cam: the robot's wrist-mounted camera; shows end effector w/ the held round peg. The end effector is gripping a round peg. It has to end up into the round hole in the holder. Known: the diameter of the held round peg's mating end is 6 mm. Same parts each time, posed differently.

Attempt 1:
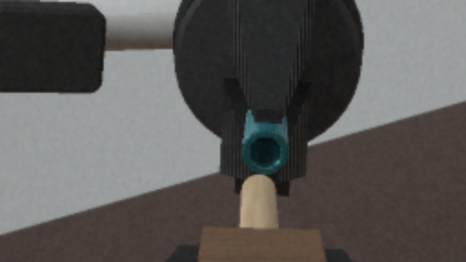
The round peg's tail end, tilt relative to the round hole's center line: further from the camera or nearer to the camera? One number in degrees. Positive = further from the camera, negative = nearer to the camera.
-1
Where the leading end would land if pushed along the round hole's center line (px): [260, 157]

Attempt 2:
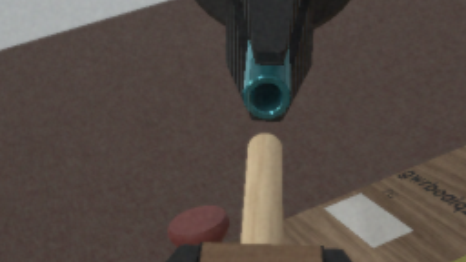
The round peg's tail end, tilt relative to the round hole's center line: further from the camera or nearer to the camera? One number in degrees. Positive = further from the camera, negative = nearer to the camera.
0
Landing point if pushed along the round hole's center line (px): [266, 98]

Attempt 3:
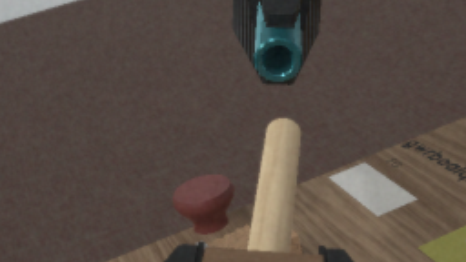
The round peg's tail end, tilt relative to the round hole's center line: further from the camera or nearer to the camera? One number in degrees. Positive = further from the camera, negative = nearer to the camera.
4
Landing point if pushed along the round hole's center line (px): [283, 78]
